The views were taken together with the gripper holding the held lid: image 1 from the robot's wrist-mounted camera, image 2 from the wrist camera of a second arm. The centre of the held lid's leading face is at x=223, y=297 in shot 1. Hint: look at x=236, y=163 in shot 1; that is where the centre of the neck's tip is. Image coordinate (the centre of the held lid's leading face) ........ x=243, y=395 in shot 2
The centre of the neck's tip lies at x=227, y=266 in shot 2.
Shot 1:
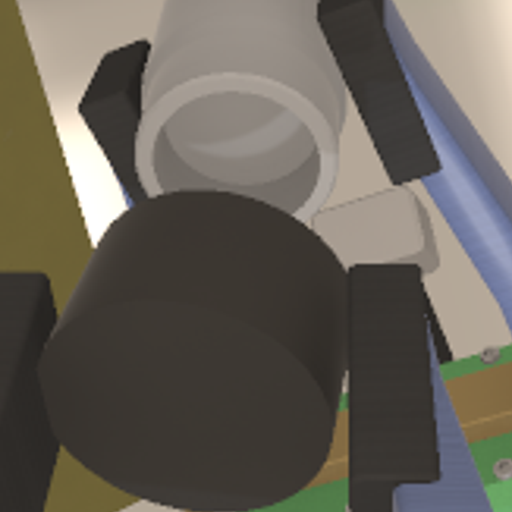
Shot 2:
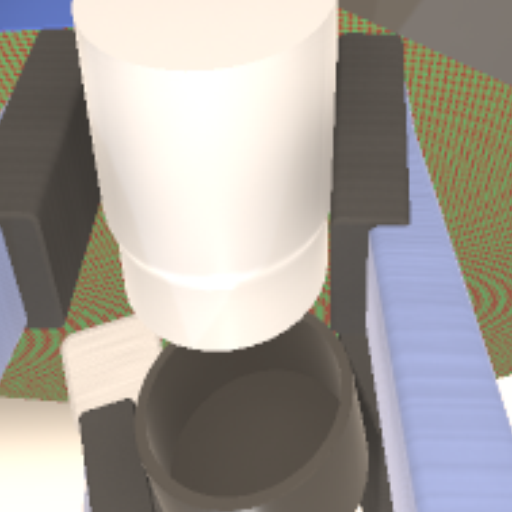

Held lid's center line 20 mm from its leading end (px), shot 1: x=189, y=396
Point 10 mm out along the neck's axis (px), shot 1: x=232, y=199
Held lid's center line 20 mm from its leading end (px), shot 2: x=262, y=456
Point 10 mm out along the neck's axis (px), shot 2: x=230, y=306
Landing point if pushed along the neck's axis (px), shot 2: x=235, y=286
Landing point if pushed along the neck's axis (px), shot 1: x=236, y=186
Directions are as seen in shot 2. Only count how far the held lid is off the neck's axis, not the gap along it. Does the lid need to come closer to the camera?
No.
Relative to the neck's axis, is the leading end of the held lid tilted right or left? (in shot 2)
Left
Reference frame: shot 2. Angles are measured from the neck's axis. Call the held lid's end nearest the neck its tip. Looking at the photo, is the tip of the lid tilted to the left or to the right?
To the left.
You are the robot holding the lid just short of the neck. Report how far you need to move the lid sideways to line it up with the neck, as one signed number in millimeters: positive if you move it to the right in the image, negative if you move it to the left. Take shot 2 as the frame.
-1.2 mm
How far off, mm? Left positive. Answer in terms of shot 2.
-1.2 mm
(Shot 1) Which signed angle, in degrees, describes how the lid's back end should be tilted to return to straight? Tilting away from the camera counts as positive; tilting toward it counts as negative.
-1.6°
